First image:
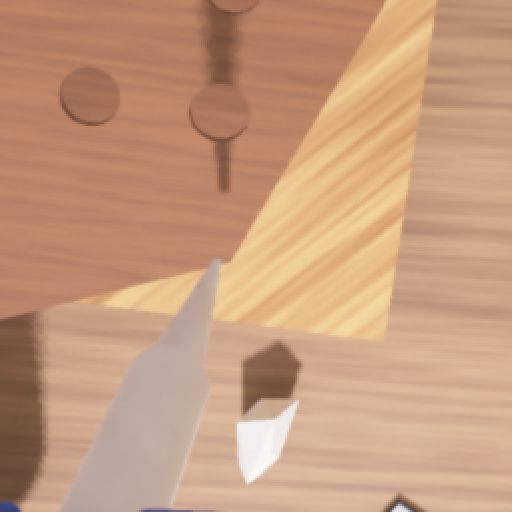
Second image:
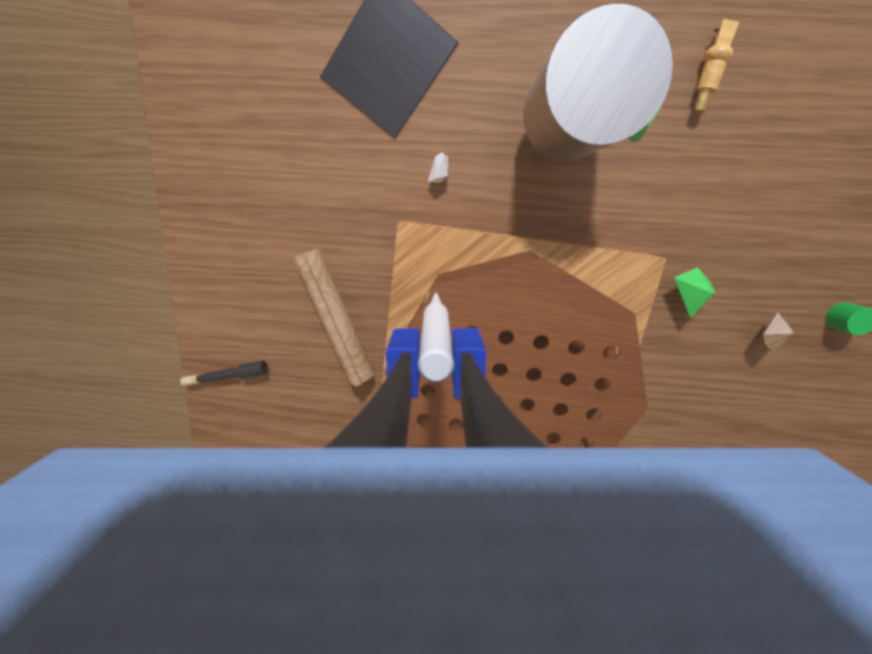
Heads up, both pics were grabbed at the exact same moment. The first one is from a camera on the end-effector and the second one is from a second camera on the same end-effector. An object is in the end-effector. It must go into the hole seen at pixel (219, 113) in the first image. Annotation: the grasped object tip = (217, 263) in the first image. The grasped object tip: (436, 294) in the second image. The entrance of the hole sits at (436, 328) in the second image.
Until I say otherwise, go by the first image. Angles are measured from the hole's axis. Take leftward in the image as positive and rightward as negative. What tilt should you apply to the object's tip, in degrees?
3°
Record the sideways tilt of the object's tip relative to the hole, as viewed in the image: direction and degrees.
Right, 3°
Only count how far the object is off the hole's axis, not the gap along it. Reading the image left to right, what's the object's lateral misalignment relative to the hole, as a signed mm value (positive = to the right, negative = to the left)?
+6.6 mm
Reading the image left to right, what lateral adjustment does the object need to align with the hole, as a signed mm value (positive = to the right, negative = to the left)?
-6.6 mm
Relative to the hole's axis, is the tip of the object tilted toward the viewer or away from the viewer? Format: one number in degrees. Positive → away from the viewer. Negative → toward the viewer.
0
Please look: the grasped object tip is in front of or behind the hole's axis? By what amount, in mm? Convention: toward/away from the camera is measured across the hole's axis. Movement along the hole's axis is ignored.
22.3 mm behind
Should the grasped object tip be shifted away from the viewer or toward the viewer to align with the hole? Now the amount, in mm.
22.3 mm toward
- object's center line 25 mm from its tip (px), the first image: (191, 325)
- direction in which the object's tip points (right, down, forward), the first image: [0.10, -0.27, 0.96]
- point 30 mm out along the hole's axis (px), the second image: (433, 343)
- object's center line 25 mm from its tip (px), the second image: (436, 304)
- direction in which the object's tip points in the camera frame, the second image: [0.00, -0.30, 0.95]
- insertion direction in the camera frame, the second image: [0.05, -0.29, 0.96]
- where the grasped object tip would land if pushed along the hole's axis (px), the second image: (436, 291)
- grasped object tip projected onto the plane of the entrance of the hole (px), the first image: (222, 243)
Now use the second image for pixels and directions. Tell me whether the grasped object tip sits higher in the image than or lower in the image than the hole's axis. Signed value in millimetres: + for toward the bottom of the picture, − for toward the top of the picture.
-23.3
